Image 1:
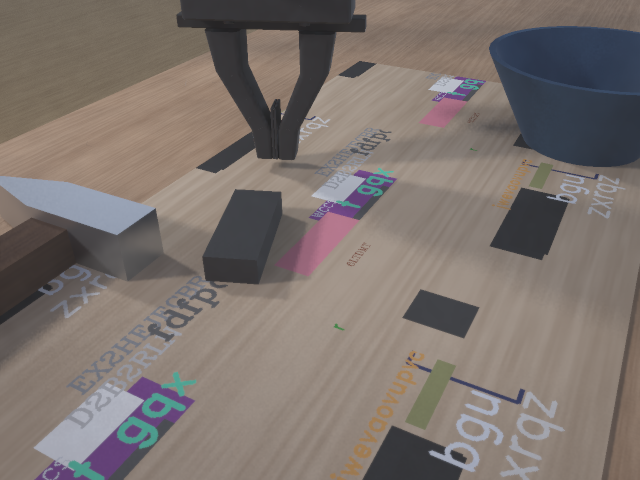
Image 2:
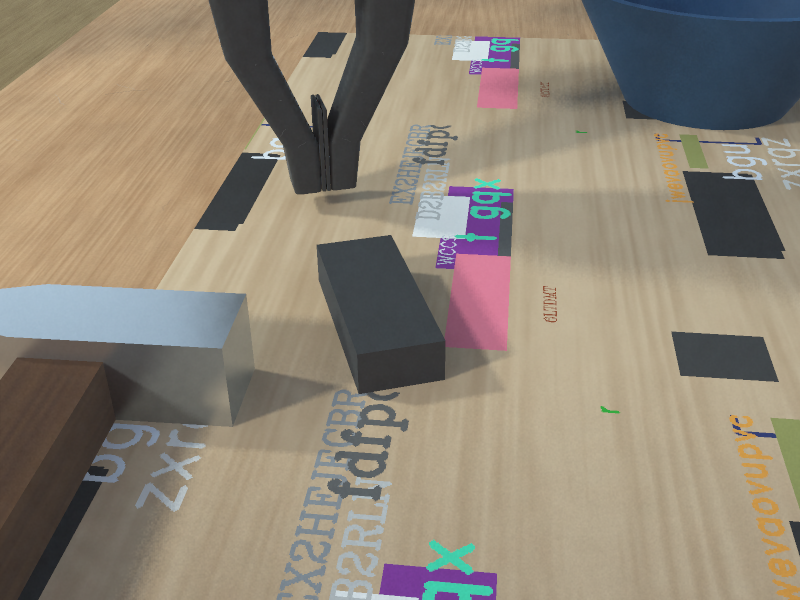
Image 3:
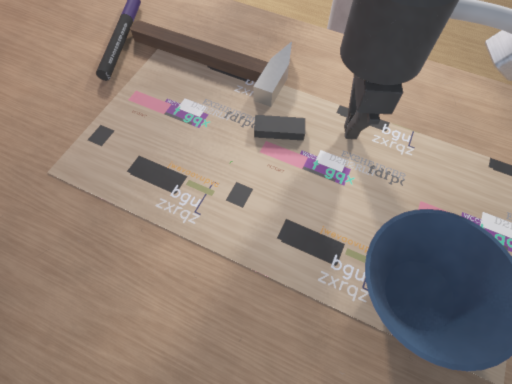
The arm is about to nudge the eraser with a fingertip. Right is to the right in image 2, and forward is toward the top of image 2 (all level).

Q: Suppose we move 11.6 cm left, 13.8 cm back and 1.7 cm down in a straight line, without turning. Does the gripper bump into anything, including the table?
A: Yes.
